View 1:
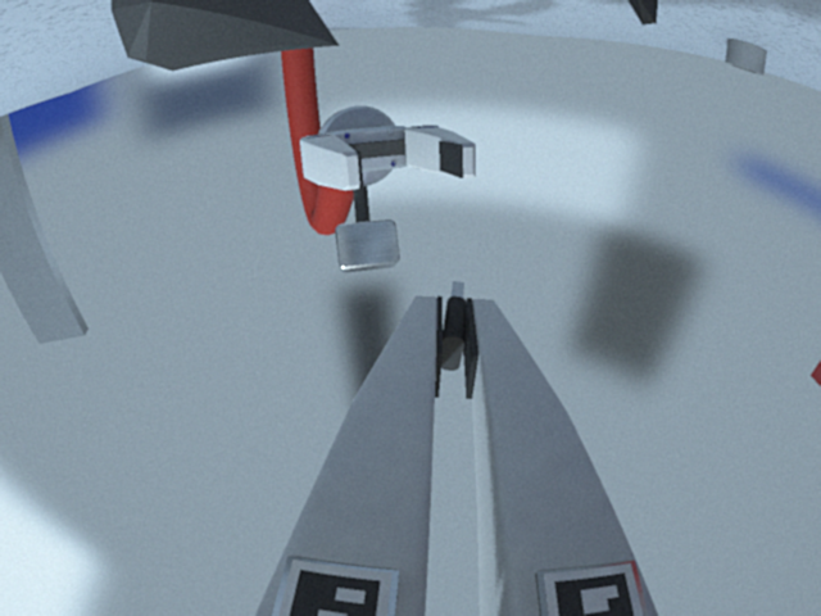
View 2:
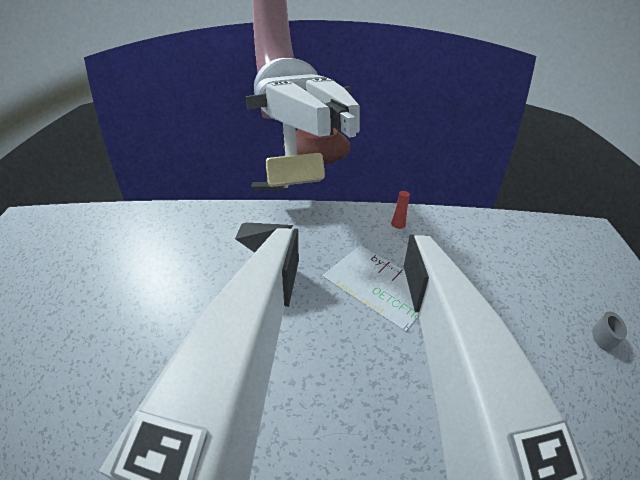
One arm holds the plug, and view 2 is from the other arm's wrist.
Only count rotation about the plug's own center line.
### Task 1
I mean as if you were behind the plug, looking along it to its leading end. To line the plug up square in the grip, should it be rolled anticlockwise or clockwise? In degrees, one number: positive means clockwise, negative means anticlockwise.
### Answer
-3
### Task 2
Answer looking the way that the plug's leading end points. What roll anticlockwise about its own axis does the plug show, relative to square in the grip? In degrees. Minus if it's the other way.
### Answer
-3
